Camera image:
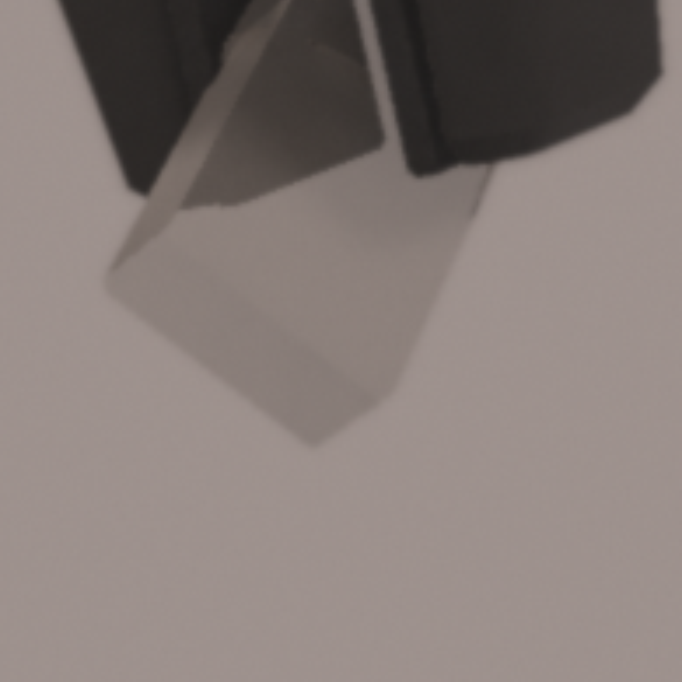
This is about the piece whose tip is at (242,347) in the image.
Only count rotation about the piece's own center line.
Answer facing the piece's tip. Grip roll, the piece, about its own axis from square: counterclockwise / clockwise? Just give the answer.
counterclockwise
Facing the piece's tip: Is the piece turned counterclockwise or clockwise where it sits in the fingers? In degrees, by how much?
25.3° counterclockwise
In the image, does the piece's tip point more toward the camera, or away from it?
toward
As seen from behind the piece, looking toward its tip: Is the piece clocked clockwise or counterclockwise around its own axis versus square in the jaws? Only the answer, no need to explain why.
clockwise
